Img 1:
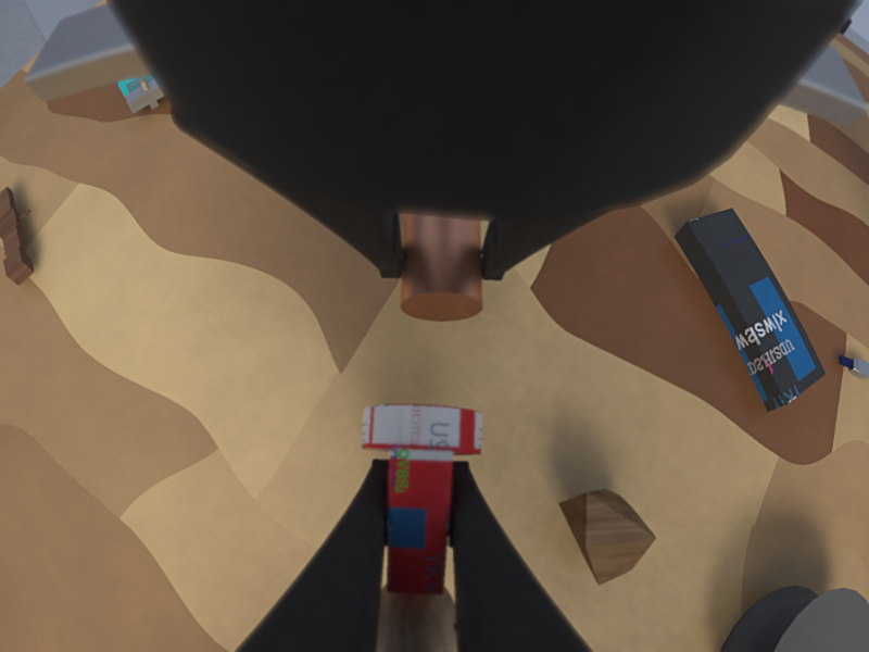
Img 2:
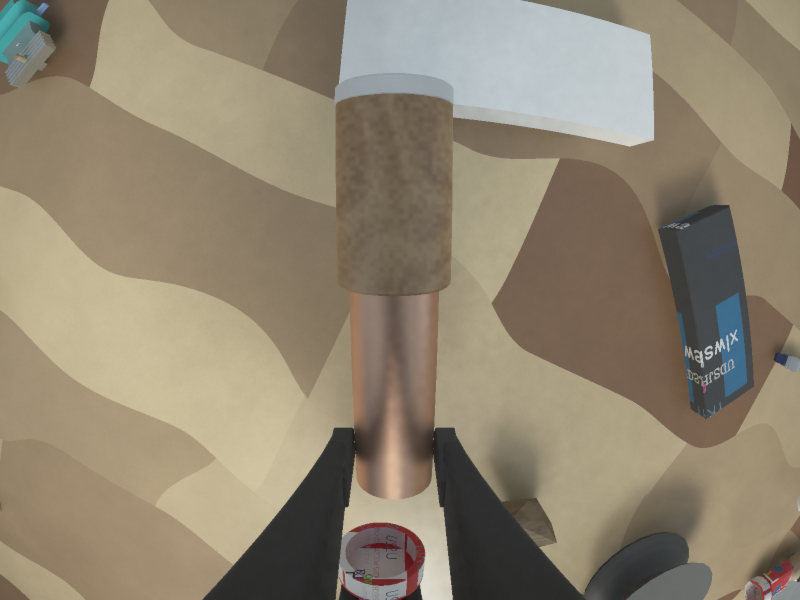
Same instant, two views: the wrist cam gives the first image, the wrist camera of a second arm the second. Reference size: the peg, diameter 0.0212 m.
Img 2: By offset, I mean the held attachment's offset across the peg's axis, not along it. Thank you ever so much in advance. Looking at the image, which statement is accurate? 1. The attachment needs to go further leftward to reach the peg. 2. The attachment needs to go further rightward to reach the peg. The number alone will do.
2
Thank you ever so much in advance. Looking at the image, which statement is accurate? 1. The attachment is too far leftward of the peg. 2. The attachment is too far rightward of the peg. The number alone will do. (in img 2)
1
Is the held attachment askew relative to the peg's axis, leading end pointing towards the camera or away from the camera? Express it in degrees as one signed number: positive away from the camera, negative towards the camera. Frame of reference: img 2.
-1.5
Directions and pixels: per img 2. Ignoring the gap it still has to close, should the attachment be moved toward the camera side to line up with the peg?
No
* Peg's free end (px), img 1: [441, 308]
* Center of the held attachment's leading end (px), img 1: [423, 412]
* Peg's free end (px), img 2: [394, 475]
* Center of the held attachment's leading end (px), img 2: [380, 551]
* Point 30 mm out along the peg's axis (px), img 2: [394, 547]
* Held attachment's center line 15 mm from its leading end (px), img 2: [380, 579]
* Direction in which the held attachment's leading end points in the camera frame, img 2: [0.02, -0.96, -0.28]
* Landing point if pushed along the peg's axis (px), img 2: [379, 485]
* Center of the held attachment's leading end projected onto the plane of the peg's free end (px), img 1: [425, 301]
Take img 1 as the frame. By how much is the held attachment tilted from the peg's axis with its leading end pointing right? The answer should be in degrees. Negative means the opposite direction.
1.4
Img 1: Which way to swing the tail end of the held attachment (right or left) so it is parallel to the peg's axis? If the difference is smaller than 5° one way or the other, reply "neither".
neither
